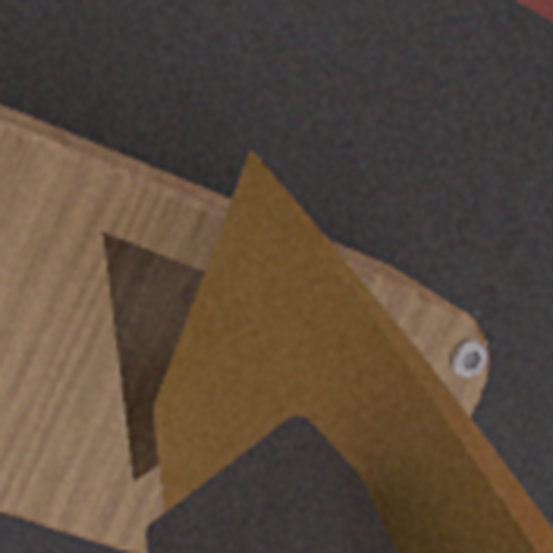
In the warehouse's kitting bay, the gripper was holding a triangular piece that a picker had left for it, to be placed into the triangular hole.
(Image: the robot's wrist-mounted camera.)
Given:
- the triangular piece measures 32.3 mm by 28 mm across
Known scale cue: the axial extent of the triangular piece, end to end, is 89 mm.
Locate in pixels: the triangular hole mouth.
(195, 350)
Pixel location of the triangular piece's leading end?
(277, 306)
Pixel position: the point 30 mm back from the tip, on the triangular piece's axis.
(330, 419)
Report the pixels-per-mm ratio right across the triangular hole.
8.1
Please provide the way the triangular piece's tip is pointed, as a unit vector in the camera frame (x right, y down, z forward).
[0.00, -0.22, 0.98]
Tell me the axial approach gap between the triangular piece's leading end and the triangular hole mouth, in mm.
7.7 mm
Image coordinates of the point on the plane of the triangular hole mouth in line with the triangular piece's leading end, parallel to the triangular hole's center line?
(258, 289)
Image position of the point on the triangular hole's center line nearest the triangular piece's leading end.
(209, 371)
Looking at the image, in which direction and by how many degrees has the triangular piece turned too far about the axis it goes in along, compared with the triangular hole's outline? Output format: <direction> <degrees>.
clockwise 25.2
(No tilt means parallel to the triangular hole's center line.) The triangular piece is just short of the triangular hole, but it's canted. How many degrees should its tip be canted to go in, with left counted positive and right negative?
+7.6°
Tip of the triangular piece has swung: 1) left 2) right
2
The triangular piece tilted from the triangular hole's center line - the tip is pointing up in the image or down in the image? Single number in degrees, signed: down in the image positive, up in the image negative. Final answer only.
-2.9
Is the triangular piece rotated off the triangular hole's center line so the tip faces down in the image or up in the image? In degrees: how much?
Up, 2.9 degrees
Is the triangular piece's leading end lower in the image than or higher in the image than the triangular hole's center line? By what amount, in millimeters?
Higher, 7.4 mm
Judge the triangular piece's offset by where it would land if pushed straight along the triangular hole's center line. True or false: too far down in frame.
False
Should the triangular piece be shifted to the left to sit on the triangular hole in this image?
Yes
